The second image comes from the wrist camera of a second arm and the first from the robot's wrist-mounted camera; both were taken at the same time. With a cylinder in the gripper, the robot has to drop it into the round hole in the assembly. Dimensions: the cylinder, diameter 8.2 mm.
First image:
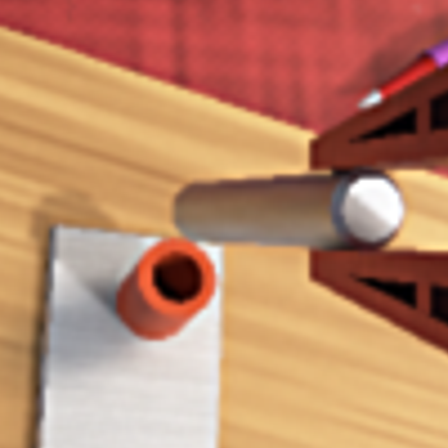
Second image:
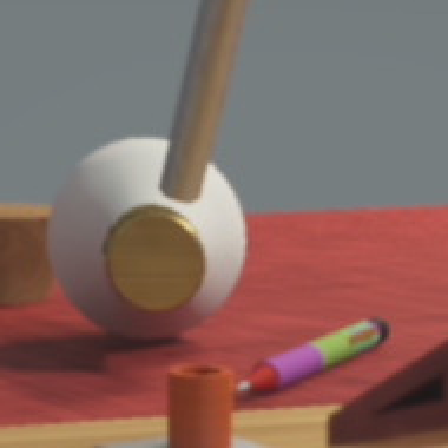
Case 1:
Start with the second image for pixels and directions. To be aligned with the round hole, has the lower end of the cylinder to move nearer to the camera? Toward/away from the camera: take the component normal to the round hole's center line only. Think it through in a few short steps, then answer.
The second image: bottom at (178, 197), round hole at (200, 370)
The first image: bottom at (198, 212), round hole at (177, 277)
Let g be the gap along the axis, d the offset away from the second image's camera, and s the offset to the right in the second image
s ≈ -4.5 mm
In the second image it looks 32.2 mm out along the axis: 0.98 g + 0.18 d = 32.2
In the first image it looks 8.3 mm out along the axis: 0.39 g + 0.92 d + 0.1 s = 8.3
Solving: g = 33.7 mm, d = -4.8 mm
=> no
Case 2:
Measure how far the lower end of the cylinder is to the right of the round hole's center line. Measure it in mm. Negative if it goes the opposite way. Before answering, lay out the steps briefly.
Bottom at (178, 197), round hole at (200, 370)
Gap along the axis ≈ 33.5 mm
Pushed straight in, it lands at (177, 374)
Its miss has a component of 23.0 px to the left
Scale that way ≈ 5.15 px/mm
Offset = 23.0 / 5.15 = 4.5 mm
=> -4.5
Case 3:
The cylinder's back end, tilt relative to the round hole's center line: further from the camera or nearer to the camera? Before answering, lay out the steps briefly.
If it were straight, the cylinder would be seen about 86° from end-on
It's seen about 72° from end-on
Its back end leans 86 - 72 = 14° nearer to the camera, so its bottom points further from the camera
=> nearer
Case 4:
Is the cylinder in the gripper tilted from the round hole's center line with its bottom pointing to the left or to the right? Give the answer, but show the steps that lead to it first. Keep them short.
Bottom at (178, 197)
30 mm back along its center line: (215, 37)
If it were straight, that would be at (179, 28)
The difference has a component of 36.1 px to the right
At about 5.57 px/mm, that's 36.1 / 5.57 = 6.5 mm
Its back end leans asin(6.5 / 30) = 13° that way, so its bottom points to the left
=> left
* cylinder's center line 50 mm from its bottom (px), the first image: (347, 209)
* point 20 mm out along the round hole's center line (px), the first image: (214, 237)
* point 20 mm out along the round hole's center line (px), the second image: (201, 267)
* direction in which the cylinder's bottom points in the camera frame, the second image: [-0.25, 0.84, 0.48]
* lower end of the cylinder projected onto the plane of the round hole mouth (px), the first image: (138, 282)
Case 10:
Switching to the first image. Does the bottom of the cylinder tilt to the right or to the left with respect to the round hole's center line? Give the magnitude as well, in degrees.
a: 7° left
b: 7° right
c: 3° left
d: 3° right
c
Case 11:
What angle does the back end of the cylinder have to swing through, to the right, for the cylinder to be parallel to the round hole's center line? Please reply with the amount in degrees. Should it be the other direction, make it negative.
-3
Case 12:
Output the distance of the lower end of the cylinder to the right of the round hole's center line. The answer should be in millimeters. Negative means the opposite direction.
-6.2
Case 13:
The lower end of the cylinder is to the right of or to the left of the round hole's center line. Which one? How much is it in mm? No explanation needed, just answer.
left, 6.2 mm
